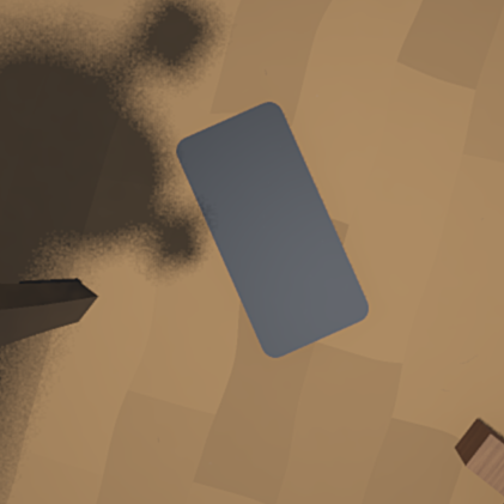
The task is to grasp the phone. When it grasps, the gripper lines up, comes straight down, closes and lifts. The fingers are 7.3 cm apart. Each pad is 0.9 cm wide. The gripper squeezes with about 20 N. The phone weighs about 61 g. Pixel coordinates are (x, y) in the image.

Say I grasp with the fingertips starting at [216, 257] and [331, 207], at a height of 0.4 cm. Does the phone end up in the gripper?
Yes
